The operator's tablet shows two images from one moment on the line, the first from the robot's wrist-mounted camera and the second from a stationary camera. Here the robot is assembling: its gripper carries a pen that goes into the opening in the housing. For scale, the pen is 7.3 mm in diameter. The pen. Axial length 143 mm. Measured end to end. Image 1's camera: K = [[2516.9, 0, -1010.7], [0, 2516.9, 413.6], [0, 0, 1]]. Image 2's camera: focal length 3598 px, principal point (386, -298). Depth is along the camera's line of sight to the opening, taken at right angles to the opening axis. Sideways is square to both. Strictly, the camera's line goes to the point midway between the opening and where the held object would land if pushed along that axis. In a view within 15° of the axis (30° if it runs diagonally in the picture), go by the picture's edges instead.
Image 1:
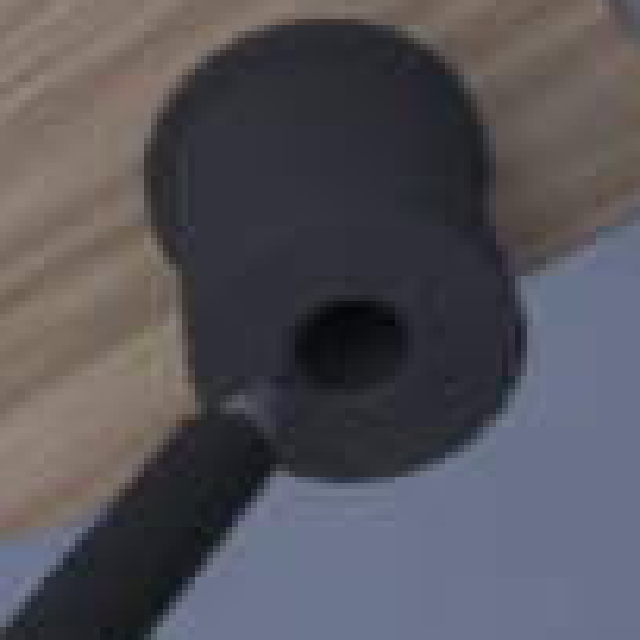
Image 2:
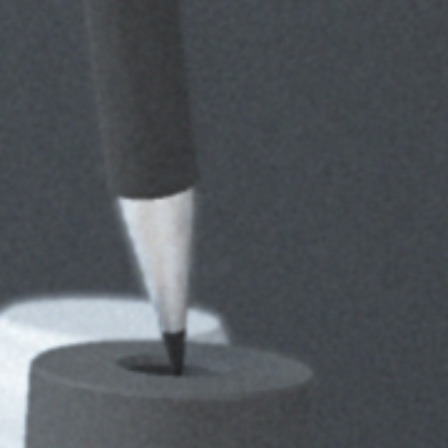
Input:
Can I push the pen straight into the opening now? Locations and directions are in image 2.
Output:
No. Tilt the pen's tail end 10° to the right and 16° away from the viewer, pivoting on its leading end. Move the pen 5 mm away from the viewer. Then push it straight in.
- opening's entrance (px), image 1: (352, 351)
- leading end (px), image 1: (285, 377)
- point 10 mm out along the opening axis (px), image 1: (365, 408)
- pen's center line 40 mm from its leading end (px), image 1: (118, 581)
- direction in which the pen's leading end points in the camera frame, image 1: [0.63, -0.35, 0.69]
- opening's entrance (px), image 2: (173, 365)
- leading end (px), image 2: (179, 374)
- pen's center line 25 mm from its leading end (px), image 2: (142, 82)
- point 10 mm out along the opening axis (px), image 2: (180, 241)
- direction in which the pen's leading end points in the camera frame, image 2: [0.10, 0.95, 0.28]
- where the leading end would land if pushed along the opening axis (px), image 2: (178, 377)
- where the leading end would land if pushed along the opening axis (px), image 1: (284, 375)
